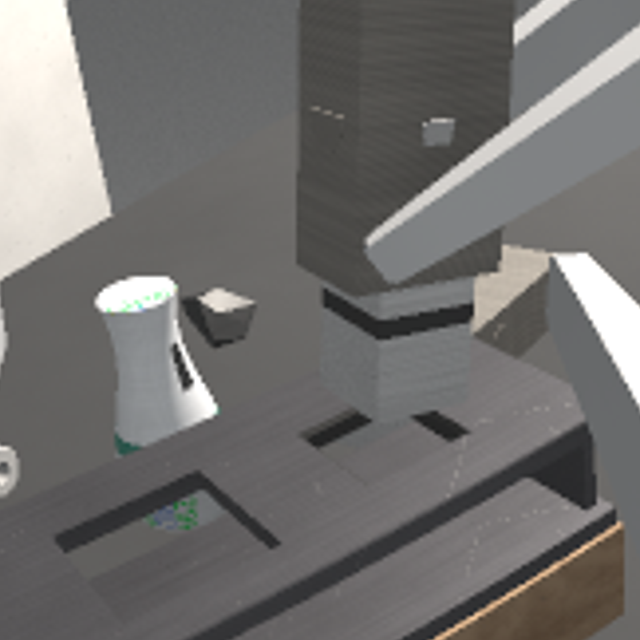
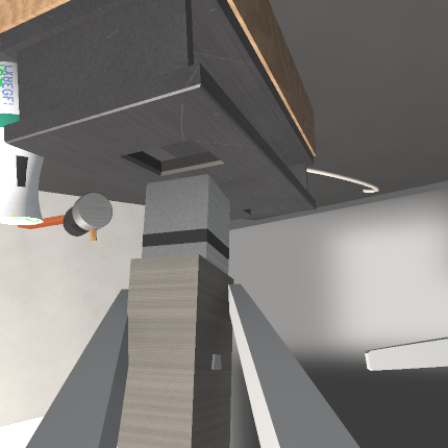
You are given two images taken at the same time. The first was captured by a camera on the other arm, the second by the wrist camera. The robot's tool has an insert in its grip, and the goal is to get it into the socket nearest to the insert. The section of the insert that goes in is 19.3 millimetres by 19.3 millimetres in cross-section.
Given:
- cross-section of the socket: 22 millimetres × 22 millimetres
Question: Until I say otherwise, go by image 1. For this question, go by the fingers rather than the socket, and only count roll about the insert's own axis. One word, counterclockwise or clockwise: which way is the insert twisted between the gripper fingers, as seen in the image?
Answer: counterclockwise
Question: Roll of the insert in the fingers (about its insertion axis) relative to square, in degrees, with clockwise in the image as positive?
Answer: -23.6°
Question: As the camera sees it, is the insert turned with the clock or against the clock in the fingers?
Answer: against
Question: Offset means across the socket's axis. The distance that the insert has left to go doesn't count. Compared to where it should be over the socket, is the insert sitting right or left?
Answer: right
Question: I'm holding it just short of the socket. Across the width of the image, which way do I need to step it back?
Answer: To the left.
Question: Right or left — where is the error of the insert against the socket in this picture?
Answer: Right
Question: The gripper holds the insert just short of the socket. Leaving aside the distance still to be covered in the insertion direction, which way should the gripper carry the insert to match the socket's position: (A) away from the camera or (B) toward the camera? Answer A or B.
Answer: A
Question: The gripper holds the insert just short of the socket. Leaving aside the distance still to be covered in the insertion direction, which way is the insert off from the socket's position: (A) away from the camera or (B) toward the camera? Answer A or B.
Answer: B
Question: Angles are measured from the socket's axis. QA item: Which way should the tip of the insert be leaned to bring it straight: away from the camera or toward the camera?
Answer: The tip should be leaned 6.1° away from the camera.
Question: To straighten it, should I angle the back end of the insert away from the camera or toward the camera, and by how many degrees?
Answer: Toward the camera, 6.1 degrees
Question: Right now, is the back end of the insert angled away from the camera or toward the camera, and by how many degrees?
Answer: Away from the camera, 6.1 degrees
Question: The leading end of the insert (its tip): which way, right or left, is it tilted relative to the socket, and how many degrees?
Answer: Left, 9.6°
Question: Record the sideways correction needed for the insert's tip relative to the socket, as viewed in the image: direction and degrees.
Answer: Right, 9.6°
